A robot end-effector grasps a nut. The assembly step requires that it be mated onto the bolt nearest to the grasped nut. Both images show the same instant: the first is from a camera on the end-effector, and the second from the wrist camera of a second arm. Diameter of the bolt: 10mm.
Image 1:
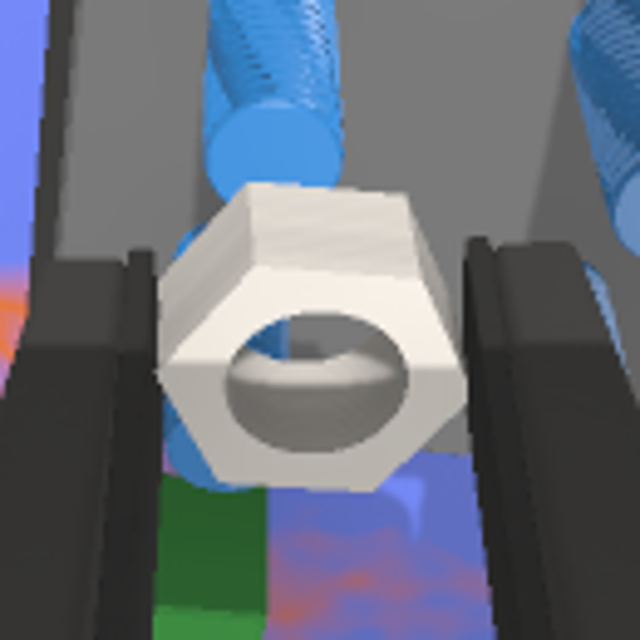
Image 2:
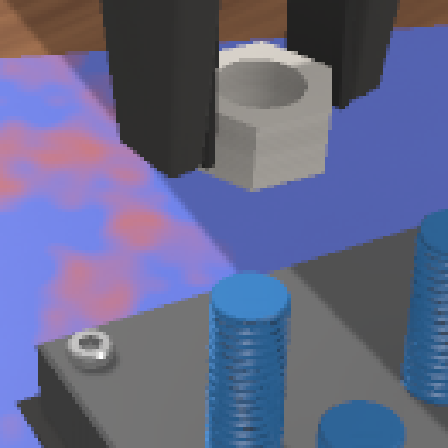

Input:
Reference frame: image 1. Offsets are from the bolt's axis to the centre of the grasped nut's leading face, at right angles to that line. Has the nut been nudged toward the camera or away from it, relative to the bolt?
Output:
Toward it
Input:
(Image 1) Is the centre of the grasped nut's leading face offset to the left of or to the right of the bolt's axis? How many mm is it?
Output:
2 mm right
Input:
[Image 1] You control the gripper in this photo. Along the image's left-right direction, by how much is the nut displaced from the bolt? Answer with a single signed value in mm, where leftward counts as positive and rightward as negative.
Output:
-2 mm
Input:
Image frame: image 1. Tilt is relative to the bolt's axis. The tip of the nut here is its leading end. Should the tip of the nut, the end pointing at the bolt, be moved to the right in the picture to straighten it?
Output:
Yes
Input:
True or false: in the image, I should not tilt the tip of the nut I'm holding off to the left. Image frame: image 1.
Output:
True
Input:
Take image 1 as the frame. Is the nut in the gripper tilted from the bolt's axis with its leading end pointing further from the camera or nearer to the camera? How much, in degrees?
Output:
0°
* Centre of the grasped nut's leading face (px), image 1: (306, 295)
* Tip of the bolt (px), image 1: (273, 163)
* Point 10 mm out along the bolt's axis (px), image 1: (274, 247)
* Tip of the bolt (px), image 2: (250, 295)
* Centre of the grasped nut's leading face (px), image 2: (254, 148)
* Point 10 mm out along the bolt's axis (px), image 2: (253, 227)
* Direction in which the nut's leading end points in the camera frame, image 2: [-0.01, 0.73, 0.68]
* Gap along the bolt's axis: 19 mm
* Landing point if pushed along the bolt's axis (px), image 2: (248, 278)
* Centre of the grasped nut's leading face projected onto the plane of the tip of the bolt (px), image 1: (300, 128)
